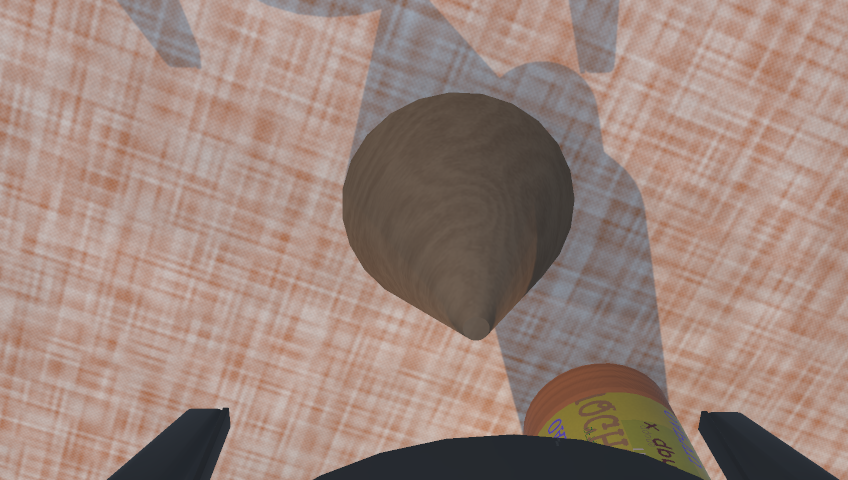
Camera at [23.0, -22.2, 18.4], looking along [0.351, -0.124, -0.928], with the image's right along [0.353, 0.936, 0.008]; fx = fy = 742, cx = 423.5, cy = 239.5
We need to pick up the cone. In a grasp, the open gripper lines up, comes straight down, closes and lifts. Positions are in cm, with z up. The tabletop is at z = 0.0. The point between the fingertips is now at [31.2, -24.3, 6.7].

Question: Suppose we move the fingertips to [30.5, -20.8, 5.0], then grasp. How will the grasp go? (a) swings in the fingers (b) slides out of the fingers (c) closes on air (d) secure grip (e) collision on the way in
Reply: d

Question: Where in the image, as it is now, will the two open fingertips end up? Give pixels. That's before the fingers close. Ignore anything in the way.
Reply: [393, 288] and [833, 292]

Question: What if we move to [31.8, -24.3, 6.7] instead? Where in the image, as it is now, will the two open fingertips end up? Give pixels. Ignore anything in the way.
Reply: [243, 440] and [706, 443]
